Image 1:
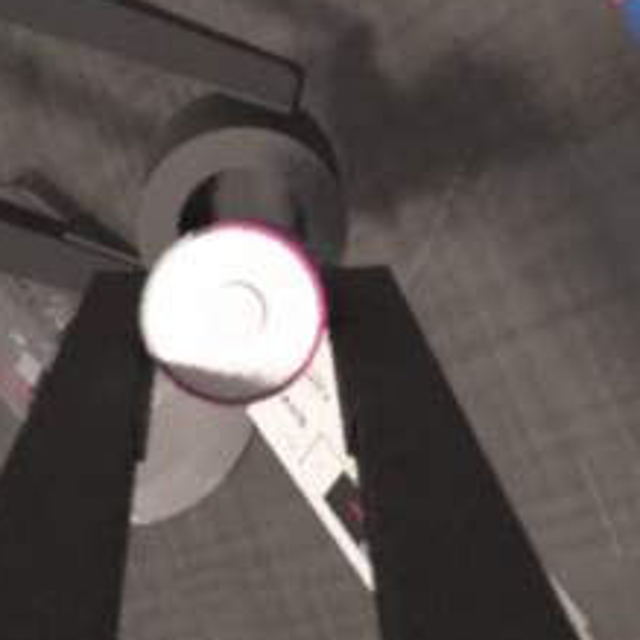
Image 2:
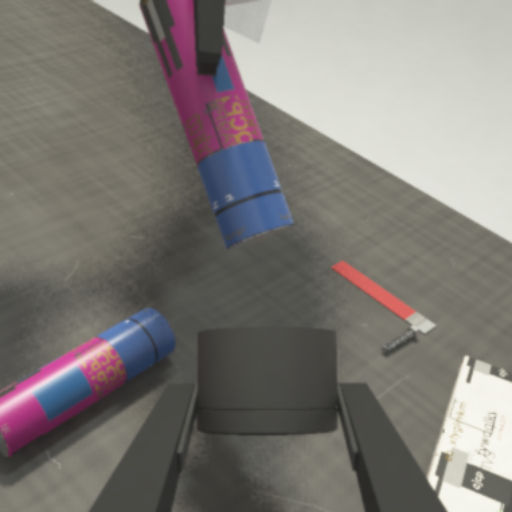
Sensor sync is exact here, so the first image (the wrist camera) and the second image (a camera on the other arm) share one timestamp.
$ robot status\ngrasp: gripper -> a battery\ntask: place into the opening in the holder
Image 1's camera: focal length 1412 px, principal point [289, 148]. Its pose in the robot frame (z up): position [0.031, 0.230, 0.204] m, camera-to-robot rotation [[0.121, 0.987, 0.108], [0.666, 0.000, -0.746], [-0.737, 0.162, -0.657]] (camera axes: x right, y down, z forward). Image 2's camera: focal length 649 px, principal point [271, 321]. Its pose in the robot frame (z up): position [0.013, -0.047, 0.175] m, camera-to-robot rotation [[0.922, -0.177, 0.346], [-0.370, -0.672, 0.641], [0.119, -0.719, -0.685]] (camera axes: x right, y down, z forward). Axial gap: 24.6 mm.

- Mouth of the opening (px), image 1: [242, 229]
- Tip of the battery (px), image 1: [257, 282]
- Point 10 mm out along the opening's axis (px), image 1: [242, 252]
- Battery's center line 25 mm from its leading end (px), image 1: [250, 292]
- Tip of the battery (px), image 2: [260, 237]
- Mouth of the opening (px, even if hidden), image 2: [267, 333]
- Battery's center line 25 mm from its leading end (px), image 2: [227, 144]
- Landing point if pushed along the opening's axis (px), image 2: [261, 333]
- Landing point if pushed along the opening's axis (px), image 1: [255, 222]

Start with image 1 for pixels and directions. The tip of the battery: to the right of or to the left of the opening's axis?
Right

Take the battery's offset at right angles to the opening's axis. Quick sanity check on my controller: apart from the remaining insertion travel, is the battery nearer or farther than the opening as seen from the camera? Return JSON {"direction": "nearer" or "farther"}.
{"direction": "nearer"}

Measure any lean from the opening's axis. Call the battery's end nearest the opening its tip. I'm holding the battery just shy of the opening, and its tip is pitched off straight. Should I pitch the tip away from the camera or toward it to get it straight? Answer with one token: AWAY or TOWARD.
TOWARD

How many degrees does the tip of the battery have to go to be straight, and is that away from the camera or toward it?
21°, toward the camera

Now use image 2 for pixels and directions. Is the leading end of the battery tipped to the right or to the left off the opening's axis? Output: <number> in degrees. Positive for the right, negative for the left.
20

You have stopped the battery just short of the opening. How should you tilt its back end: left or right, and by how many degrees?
Right, 20°

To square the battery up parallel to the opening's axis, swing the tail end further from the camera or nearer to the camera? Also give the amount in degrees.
8 degrees further
